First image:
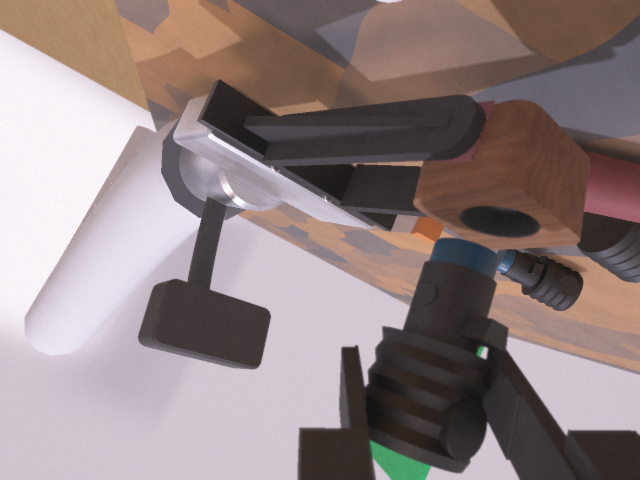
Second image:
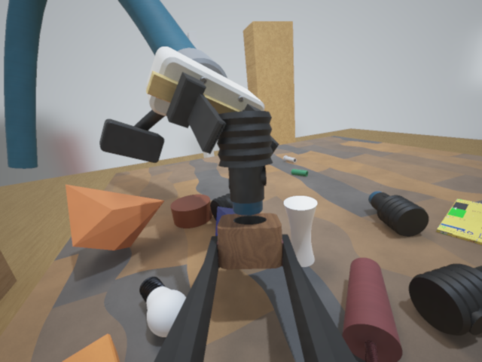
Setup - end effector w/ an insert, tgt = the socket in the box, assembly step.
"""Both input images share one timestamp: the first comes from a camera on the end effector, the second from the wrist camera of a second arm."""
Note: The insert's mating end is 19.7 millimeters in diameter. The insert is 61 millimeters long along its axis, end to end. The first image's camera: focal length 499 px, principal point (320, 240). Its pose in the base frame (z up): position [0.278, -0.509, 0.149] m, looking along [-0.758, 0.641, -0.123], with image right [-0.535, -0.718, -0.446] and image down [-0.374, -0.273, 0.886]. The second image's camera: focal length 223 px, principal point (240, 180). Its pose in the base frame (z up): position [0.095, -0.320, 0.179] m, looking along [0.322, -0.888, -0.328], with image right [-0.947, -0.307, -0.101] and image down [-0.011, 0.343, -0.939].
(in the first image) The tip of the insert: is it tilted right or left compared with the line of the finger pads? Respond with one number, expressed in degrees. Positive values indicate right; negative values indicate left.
+19
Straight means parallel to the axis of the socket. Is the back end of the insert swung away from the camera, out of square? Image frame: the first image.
Yes
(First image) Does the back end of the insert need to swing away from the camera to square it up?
No
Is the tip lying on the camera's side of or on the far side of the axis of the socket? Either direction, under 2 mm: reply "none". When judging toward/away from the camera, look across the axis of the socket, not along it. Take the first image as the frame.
Far side
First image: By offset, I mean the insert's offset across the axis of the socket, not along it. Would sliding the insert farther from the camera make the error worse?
Yes
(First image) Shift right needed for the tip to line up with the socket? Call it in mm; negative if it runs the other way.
+7.4
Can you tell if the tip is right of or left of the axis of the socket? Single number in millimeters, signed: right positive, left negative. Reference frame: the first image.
-7.4
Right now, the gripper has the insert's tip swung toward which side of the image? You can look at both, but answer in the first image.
Right
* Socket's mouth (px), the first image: (498, 222)
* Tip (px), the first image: (467, 249)
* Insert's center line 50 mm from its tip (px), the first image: (417, 411)
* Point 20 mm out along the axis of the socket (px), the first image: (486, 286)
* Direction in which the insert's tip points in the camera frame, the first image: [0.34, -0.92, 0.21]
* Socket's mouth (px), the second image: (250, 219)
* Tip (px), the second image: (247, 210)
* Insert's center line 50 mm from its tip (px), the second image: (244, 132)
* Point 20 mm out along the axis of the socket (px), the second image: (249, 191)
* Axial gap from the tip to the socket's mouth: 8.7 mm
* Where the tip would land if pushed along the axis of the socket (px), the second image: (248, 223)
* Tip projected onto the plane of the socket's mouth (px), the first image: (472, 223)
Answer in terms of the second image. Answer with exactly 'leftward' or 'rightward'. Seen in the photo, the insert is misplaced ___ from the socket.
leftward
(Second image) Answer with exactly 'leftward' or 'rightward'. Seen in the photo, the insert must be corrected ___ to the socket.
rightward
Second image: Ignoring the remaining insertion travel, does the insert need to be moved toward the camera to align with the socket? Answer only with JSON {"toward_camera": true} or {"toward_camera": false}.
{"toward_camera": false}
